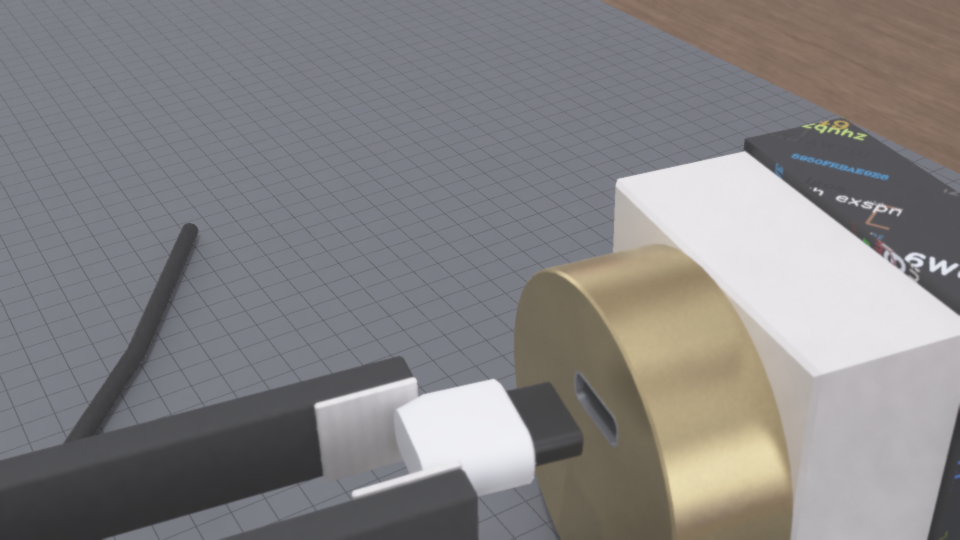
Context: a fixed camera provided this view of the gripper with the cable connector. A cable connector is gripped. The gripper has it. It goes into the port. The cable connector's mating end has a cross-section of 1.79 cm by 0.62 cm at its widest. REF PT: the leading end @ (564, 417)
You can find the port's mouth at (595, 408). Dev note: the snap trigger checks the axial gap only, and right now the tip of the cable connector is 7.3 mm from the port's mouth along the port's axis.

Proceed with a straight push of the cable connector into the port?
No. Tilt the cable connector's tail end 2.2° down in the image, pivoting on its leading end. Roll it 3.3° counterclockwise, as seen from its tail end. Shift the cable connector 1.6 mm away from the camera. Then push it straight in.
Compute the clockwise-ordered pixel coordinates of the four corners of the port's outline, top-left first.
(576, 369), (616, 422), (615, 448), (575, 394)
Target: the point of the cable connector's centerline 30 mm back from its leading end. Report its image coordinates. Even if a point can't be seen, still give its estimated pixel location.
(418, 452)
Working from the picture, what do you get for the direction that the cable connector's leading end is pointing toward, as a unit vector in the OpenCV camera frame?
[0.94, -0.18, 0.29]
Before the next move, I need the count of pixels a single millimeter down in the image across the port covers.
5.1
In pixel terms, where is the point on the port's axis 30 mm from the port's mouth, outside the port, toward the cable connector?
(453, 447)
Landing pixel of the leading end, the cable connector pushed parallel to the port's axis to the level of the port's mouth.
(598, 408)
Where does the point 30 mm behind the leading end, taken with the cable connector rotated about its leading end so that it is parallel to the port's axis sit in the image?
(419, 457)
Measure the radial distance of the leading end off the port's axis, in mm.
1.6 mm
